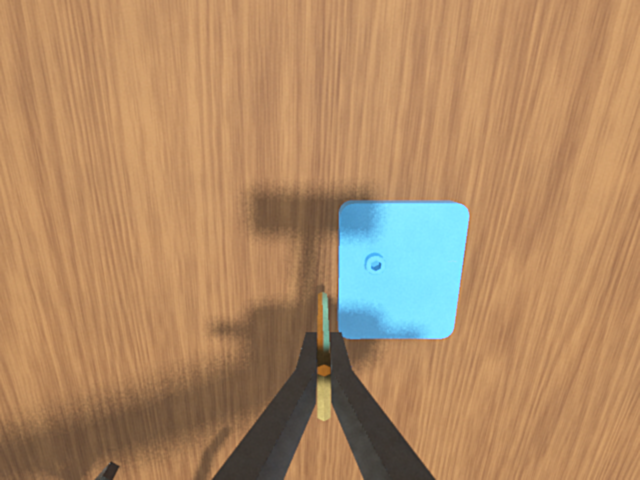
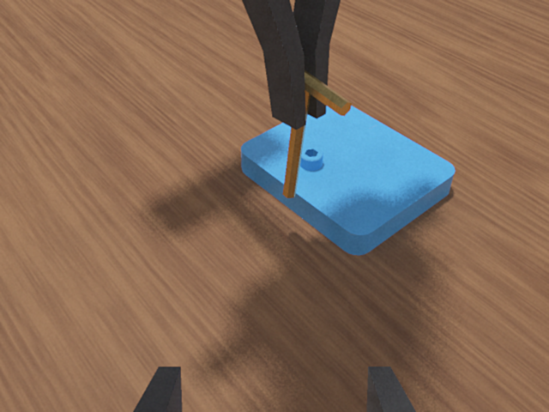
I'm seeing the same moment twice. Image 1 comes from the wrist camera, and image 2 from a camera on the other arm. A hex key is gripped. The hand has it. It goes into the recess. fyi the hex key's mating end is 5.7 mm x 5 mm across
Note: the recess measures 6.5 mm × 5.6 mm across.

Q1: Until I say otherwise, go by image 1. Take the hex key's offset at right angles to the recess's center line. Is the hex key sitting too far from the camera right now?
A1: Yes

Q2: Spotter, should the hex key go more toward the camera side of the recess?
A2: Yes

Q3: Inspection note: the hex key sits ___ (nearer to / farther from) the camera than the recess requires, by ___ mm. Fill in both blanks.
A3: Farther from, 9.7 mm

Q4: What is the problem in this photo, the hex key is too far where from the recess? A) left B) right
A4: A

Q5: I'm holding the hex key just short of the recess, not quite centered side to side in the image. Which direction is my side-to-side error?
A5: Leftward.

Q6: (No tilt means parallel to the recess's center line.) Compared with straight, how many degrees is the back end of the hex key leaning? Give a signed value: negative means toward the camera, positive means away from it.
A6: +6°
